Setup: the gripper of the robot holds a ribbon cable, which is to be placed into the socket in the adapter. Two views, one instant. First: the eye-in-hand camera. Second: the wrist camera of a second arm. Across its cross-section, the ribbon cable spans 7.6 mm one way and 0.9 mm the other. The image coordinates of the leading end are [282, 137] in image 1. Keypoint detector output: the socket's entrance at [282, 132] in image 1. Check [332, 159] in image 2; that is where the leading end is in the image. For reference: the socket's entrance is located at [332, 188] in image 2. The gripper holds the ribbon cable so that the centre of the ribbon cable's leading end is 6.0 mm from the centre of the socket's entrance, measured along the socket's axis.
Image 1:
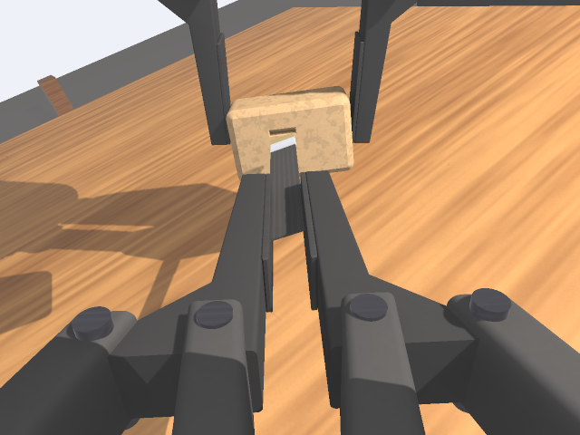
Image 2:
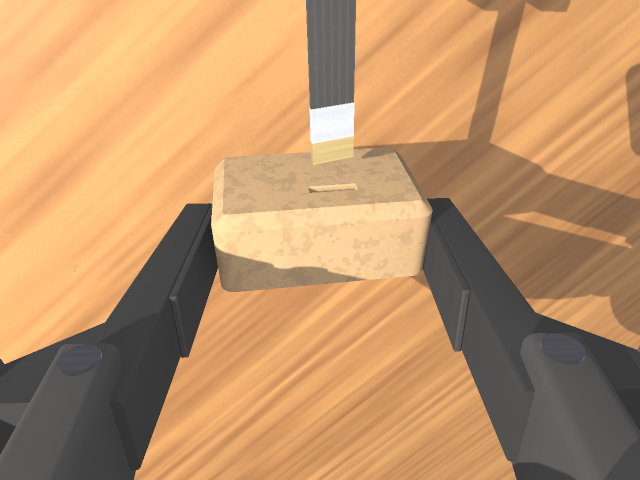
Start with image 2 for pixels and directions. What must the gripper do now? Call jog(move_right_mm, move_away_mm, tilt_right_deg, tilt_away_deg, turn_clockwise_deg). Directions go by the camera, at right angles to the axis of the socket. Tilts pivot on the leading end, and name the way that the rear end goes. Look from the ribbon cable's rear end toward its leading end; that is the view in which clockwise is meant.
jog(0.2, 0.2, 2, 0, 12)
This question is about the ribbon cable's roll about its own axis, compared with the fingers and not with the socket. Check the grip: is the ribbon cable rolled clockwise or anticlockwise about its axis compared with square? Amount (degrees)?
anticlockwise, 18 deg
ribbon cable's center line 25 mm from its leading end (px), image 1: [283, 169]
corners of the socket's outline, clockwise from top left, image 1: [269, 131], [295, 127], [295, 132], [269, 136]
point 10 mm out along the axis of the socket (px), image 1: [281, 142]
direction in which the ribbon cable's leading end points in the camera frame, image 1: [-0.03, -0.49, 0.87]
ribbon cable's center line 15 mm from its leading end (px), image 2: [331, 74]
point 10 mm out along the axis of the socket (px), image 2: [334, 138]
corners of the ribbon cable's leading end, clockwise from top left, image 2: [311, 162], [351, 154], [353, 156], [313, 164]
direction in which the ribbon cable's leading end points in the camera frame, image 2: [0.02, 0.80, 0.61]
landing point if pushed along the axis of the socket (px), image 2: [331, 188]
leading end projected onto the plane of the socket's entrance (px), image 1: [282, 131]
